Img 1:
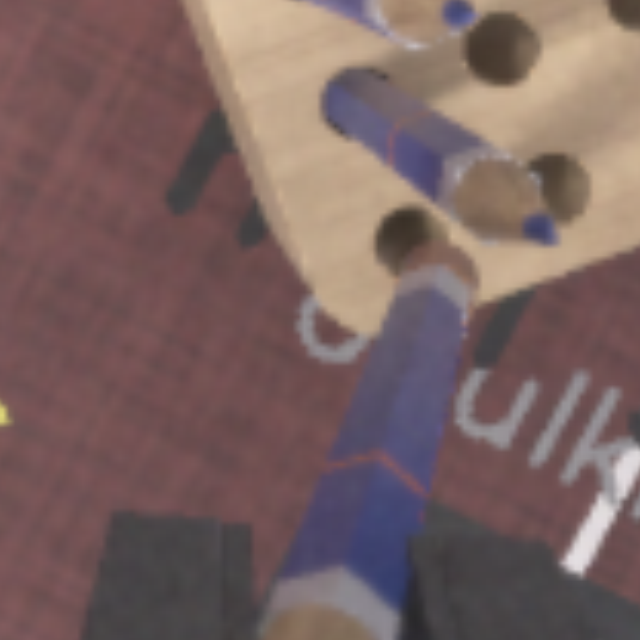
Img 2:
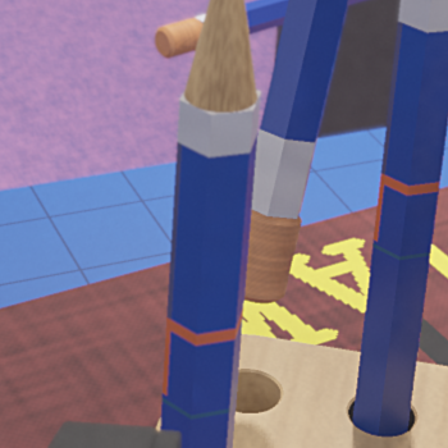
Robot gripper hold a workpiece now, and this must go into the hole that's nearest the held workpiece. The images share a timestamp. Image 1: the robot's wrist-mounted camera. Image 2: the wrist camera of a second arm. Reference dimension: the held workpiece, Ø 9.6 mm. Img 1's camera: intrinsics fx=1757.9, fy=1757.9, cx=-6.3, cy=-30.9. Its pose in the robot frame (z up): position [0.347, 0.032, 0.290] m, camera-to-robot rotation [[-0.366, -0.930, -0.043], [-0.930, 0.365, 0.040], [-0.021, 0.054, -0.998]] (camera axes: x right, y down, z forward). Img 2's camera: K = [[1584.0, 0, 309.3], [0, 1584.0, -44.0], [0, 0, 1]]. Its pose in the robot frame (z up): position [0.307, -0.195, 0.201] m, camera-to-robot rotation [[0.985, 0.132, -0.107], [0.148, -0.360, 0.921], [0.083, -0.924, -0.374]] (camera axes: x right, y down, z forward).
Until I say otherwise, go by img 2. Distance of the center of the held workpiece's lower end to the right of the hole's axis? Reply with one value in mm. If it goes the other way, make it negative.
-1

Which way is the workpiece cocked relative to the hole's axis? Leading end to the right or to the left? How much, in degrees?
8° left

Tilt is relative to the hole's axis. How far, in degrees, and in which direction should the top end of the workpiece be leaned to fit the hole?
8° to the left

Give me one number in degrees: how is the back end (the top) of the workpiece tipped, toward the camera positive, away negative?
-15°

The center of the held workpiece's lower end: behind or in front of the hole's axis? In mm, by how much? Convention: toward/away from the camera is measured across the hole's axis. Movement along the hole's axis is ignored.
0 mm
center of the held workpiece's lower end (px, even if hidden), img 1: (440, 276)
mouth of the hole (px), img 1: (412, 242)
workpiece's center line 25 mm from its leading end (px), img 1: (426, 324)
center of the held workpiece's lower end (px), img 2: (252, 293)
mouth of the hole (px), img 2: (248, 390)
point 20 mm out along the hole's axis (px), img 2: (257, 279)
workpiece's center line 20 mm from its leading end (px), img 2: (281, 165)
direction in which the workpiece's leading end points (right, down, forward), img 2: [-0.22, 0.97, 0.12]
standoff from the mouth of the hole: 17 mm
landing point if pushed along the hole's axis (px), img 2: (244, 388)
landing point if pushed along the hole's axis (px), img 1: (411, 248)
